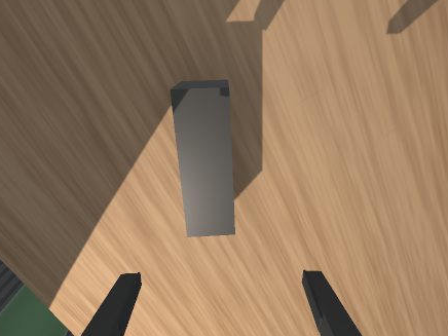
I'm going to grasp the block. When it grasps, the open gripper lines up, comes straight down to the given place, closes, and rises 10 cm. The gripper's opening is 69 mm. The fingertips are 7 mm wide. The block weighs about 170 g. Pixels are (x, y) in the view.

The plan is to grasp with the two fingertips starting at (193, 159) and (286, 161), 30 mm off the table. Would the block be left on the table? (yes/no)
yes
